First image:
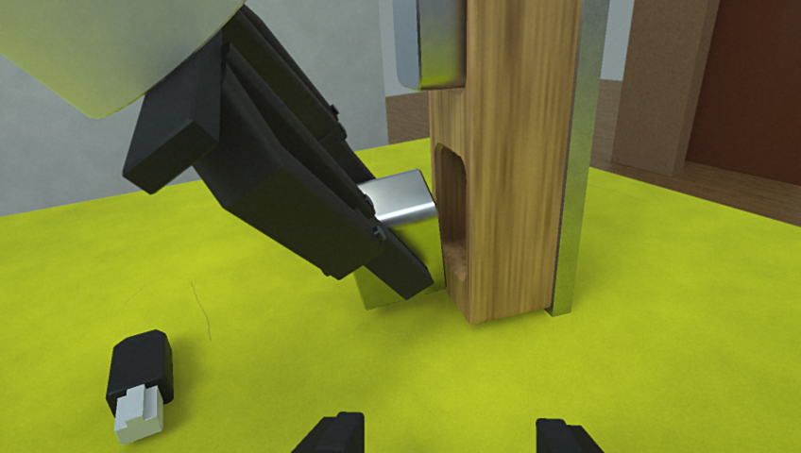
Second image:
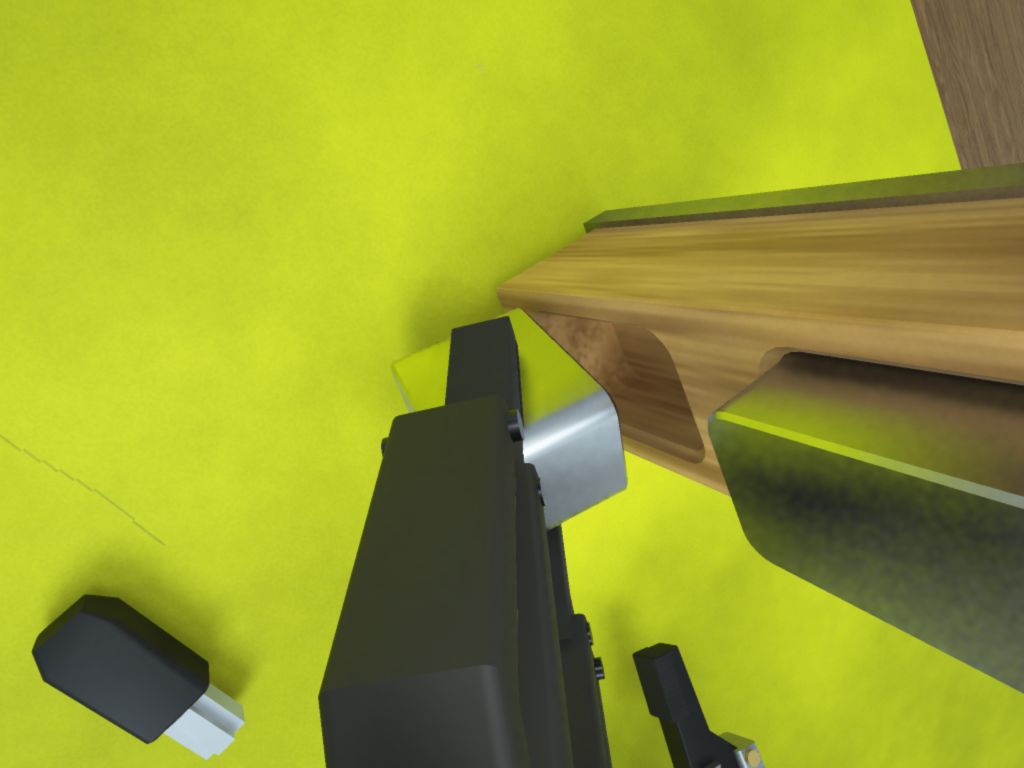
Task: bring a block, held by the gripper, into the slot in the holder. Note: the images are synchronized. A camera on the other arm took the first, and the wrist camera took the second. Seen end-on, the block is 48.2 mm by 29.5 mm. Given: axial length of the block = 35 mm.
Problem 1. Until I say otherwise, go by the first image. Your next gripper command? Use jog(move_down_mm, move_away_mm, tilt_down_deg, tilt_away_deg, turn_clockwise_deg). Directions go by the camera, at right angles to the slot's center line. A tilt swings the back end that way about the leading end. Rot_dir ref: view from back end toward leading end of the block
jog(-6.3, -2.8, -5, -9, -18)
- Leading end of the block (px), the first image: [433, 230]
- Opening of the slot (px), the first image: [449, 212]
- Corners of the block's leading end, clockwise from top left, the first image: [418, 165], [438, 209], [447, 291], [429, 245]
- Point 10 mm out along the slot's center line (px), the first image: [426, 215]
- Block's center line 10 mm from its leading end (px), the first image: [409, 236]
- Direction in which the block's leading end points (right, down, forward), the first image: [0.96, -0.26, 0.07]
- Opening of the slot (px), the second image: [609, 381]
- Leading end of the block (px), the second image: [570, 392]
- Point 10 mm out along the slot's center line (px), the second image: [577, 404]
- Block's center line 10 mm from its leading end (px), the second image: [533, 410]
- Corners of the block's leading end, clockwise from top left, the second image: [517, 303], [616, 399], [630, 493], [537, 387]
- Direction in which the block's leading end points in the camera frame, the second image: [0.89, -0.41, 0.21]
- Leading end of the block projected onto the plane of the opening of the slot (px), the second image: [593, 376]
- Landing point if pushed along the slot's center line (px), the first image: [450, 227]
